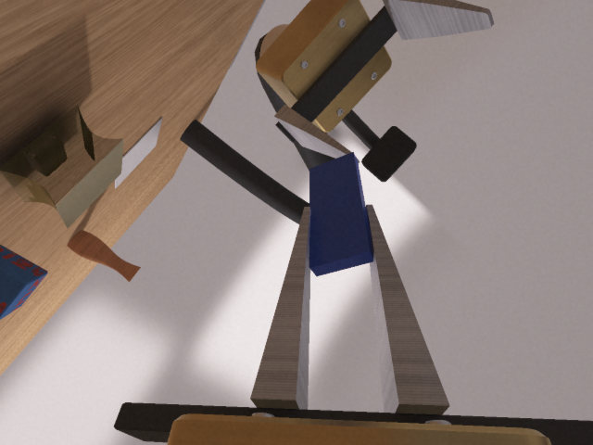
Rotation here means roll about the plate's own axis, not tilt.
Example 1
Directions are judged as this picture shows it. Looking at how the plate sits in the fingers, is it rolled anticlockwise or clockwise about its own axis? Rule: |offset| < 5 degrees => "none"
Anticlockwise
